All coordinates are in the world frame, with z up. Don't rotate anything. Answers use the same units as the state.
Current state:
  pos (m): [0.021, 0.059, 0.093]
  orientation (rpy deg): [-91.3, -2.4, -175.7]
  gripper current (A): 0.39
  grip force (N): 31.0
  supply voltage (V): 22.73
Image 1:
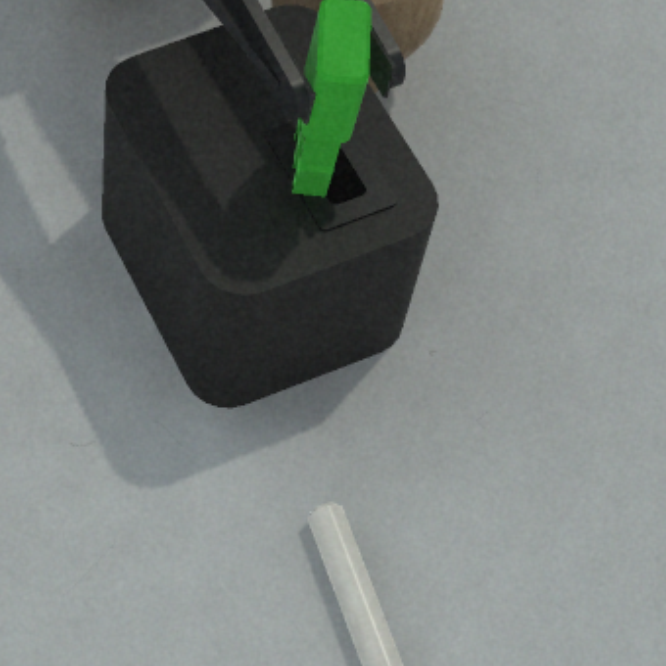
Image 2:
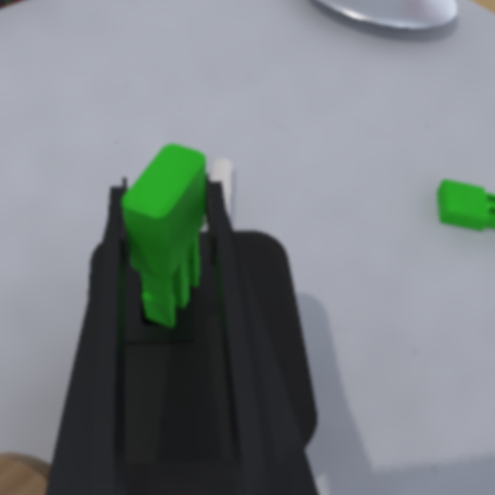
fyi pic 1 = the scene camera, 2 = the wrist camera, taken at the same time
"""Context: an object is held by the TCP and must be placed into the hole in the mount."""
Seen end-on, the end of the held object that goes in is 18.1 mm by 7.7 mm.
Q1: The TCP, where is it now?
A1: [0.021, 0.059, 0.093]

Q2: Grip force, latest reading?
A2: 31.0 N

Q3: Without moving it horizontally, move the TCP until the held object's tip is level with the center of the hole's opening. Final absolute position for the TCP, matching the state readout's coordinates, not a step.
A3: [0.021, 0.059, 0.093]
